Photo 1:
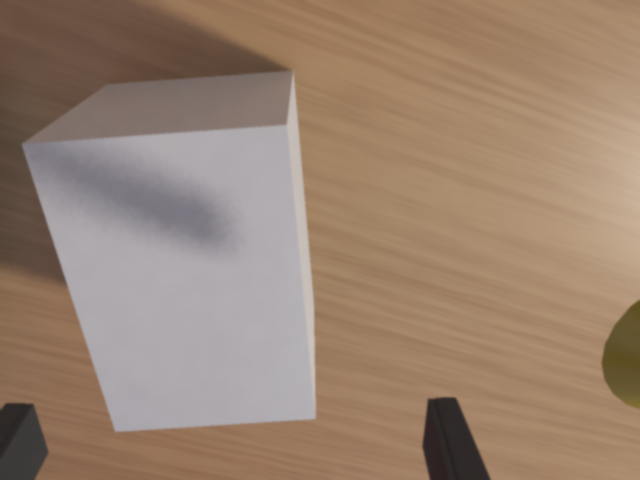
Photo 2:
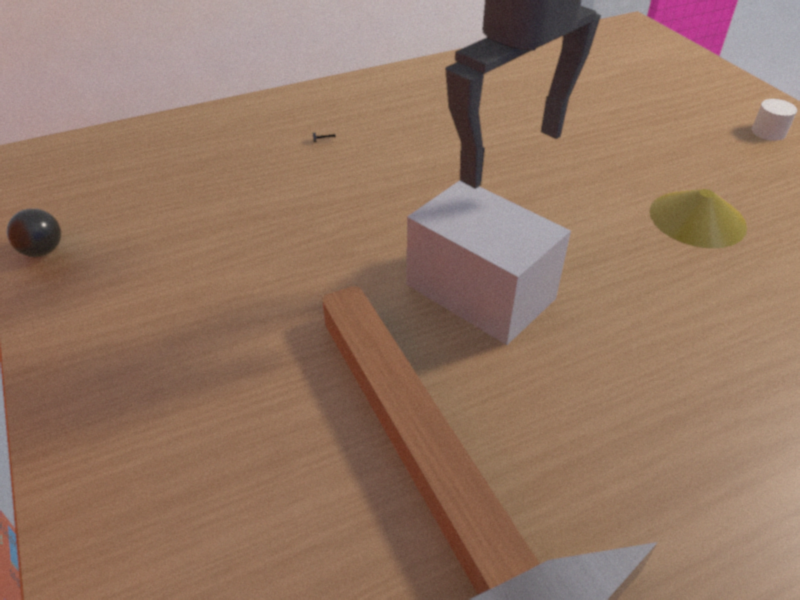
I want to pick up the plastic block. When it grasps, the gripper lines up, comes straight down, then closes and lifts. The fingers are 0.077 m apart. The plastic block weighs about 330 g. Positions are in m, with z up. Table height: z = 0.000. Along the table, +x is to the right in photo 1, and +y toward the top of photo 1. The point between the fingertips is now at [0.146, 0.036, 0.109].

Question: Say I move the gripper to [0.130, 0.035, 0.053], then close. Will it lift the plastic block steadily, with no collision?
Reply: Yes
